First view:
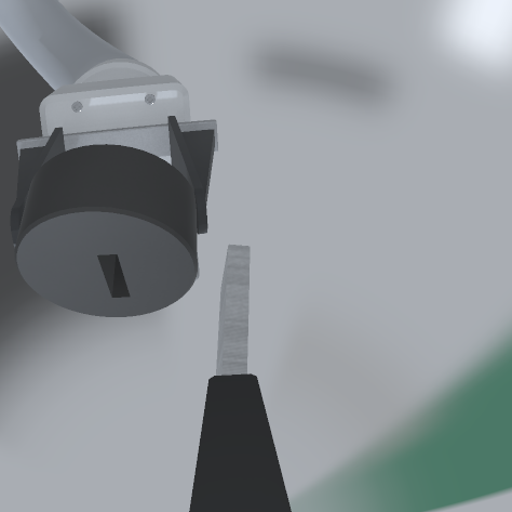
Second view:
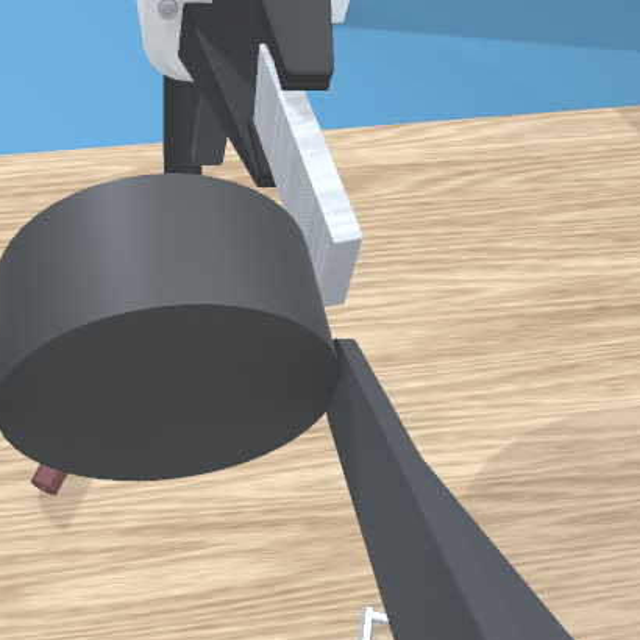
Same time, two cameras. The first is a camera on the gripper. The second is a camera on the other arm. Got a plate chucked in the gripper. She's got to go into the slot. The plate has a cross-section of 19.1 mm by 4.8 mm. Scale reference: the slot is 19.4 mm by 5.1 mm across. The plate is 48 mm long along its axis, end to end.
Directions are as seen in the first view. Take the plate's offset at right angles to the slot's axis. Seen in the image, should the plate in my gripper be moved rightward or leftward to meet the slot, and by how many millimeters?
Leftward, 29.7 mm
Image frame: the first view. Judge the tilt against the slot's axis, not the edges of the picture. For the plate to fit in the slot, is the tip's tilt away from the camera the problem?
No
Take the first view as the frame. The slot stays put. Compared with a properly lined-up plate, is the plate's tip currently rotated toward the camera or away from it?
The tip is rotated 3° toward the camera.
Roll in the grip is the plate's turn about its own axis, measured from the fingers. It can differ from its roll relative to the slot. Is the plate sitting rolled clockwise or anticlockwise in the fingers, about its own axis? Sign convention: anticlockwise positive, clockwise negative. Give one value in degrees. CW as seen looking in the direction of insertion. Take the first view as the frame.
-7
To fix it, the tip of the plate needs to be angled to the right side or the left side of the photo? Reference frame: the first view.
It needs to be angled to the left side.
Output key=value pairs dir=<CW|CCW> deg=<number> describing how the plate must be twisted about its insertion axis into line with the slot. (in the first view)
dir=CCW deg=7
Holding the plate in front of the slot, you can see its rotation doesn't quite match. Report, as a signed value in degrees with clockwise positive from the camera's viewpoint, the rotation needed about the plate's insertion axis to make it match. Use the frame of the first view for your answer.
-7 degrees
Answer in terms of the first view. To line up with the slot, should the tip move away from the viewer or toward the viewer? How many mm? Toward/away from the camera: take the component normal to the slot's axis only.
Away, 13.5 mm
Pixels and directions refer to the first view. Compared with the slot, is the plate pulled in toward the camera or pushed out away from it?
Pulled in
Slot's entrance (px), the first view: (114, 277)
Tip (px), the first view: (234, 268)
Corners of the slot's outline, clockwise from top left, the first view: (97, 255), (117, 254), (130, 297), (112, 297)
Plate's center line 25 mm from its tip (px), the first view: (230, 366)
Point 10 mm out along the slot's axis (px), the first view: (111, 310)
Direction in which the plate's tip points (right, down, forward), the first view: [0.06, -0.78, 0.62]
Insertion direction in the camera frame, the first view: [-0.03, -0.76, 0.65]
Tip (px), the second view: (339, 275)
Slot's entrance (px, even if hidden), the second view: (167, 272)
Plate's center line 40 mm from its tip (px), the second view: (278, 110)
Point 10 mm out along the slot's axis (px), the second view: (160, 223)
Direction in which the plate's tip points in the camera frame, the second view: [0.19, 0.86, -0.48]
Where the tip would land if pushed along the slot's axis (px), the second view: (348, 304)
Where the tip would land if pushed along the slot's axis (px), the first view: (233, 247)
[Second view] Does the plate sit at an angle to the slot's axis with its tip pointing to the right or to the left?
Right
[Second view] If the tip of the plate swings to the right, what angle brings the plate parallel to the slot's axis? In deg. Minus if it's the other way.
-4
